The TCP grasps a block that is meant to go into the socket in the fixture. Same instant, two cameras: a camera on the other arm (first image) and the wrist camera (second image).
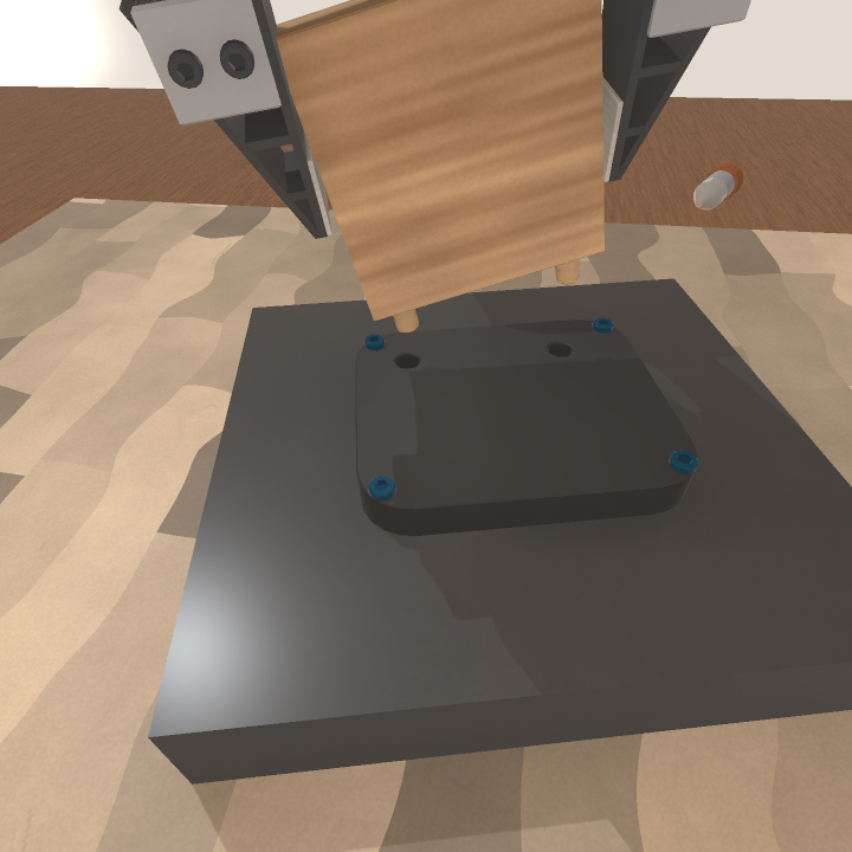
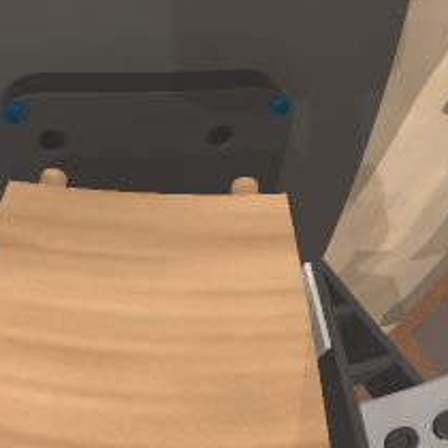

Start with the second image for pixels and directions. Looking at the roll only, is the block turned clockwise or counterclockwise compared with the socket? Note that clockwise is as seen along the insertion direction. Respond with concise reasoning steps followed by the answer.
Across its leading end, its midline runs from [43, 174] to [256, 183]
Matched to the socket, that would run from [42, 168] to [255, 189]
So it's rolled about 4° counterclockwise
So: Counterclockwise
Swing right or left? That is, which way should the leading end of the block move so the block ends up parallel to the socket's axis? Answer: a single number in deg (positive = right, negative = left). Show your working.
Leading end at [148, 182]
50 mm back along its center line: [126, 394]
If it were straight, that would be at [199, 387]
The difference has a component of 72.6 px left
At about 6.67 px/mm, that's 72.6 / 6.67 = 10.9 mm
Its back end leans asin(10.9 / 50) = 13° that way, so its leading end points right
So: -13
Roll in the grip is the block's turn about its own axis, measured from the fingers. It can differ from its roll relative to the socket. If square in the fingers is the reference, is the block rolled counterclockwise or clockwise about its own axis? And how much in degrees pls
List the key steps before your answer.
Across its leading end, its midline runs from [43, 174] to [256, 183]
Square in the fingers, that would run from [42, 173] to [256, 184]
So it's rolled about 0°
So: 0°
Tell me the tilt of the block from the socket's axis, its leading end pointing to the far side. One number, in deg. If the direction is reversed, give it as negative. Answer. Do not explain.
0
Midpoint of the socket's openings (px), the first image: [484, 354]
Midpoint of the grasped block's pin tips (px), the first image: [487, 303]
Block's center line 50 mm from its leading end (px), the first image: [447, 89]
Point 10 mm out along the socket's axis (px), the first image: [486, 322]
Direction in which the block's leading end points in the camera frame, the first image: [0.23, 0.67, 0.71]
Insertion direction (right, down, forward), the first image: [0.02, 0.74, 0.68]
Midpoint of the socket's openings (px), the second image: [138, 140]
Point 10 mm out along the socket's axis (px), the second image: [144, 167]
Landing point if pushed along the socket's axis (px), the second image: [139, 140]
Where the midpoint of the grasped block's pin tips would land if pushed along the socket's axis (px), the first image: [485, 353]
